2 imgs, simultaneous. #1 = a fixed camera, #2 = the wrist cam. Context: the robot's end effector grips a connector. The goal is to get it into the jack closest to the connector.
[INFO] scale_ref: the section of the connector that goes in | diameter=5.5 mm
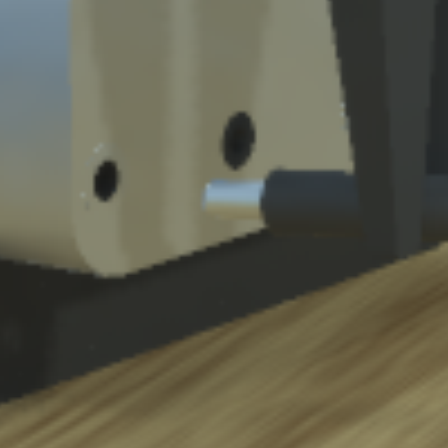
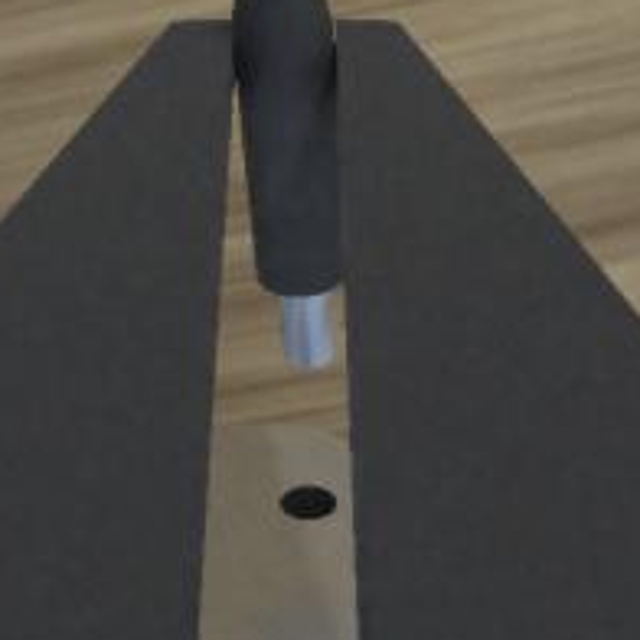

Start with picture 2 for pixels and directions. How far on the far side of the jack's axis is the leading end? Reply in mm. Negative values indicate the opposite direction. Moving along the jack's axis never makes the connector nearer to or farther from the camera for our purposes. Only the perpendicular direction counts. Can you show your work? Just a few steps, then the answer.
Picture 2: leading end at (310, 358), jack at (308, 503)
Picture 1: leading end at (209, 198), jack at (105, 180)
Let g be the gap along the axis, d the offset away from picture 2's camera, and s the offset to the right in picture 2
s ≈ 0.2 mm
In picture 2 it looks 14.9 mm out along the axis: 0.79 g + 0.61 d = 14.9
In picture 1 it looks 0.3 mm across the axis (down is positive): 0.97 d + 0.26 s = 0.3
Solving: g = 18.7 mm, d = 0.3 mm
So: 0.3

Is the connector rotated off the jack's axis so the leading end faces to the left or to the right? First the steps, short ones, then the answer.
Leading end at (310, 358)
30 mm back along its center line: (288, 103)
If it were straight, that would be at (312, 91)
The difference has a component of 23.6 px to the left
At about 10.65 px/mm, that's 23.6 / 10.65 = 2.2 mm
Its back end leans asin(2.2 / 30) = 4° that way, so its leading end points to the right
So: right

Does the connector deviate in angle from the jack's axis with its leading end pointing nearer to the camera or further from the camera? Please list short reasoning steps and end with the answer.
Leading end at (310, 358)
30 mm back along its center line: (288, 103)
If it were straight, that would be at (312, 91)
The difference has a component of 10.2 px nearer to the camera
At about 4.39 px/mm, that's 10.2 / 4.39 = 2.3 mm
Its back end leans asin(2.3 / 30) = 4° that way, so its leading end points further from the camera
So: further
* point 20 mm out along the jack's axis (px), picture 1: (218, 198)
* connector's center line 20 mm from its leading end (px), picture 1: (332, 204)
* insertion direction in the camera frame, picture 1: [-0.79, -0.17, 0.59]
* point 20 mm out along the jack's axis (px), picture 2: (309, 348)
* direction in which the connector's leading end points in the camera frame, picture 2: [0.07, 0.88, 0.46]
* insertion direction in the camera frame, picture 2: [0.00, 0.92, 0.40]
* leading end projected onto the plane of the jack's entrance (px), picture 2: (310, 501)
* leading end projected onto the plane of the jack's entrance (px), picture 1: (105, 182)

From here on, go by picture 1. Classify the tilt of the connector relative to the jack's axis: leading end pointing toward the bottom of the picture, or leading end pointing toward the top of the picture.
down

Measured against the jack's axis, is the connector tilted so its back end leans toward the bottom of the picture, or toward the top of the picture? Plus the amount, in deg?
5° up
